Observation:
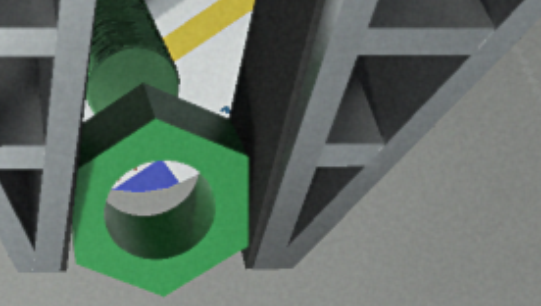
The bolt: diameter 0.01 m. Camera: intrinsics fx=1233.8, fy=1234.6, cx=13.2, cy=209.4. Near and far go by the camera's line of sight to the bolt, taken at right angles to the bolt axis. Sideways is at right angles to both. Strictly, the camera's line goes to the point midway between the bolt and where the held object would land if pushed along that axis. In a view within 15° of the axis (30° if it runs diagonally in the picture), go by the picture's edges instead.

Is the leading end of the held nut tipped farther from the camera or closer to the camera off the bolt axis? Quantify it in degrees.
Farther, 1°

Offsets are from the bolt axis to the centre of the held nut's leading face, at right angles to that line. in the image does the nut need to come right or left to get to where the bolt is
right

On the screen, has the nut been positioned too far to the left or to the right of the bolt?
It has been positioned too far to the left.

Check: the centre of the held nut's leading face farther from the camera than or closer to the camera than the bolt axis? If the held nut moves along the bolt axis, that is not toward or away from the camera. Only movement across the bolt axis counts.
Farther

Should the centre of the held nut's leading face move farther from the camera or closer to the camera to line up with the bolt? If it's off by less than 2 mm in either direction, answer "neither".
Closer
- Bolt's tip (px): (133, 90)
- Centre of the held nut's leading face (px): (147, 169)
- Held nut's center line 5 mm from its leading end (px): (154, 193)
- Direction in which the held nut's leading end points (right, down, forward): [-0.04, -0.48, 0.88]
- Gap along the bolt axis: 9.9 mm
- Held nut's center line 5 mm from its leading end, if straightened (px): (155, 193)
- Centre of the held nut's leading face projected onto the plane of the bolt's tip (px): (131, 126)
